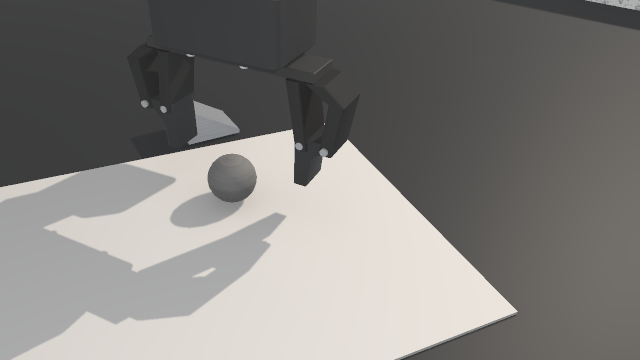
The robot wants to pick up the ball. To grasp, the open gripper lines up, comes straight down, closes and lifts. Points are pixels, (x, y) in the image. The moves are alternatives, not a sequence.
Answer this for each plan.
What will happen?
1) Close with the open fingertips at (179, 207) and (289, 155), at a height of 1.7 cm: It's held firmly, and lifts cleanly.
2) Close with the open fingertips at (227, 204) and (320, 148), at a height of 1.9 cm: A finger catches its edge, and pushes it aside.
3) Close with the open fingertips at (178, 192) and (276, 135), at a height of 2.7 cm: It slips out of the fingers as they lift.
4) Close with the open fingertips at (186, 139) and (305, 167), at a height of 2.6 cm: It slips out of the fingers as they lift.
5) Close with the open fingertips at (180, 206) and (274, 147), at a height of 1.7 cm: It's held firmly, and lifts cleanly.
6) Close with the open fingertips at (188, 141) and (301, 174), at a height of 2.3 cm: It slips out of the fingers as they lift.
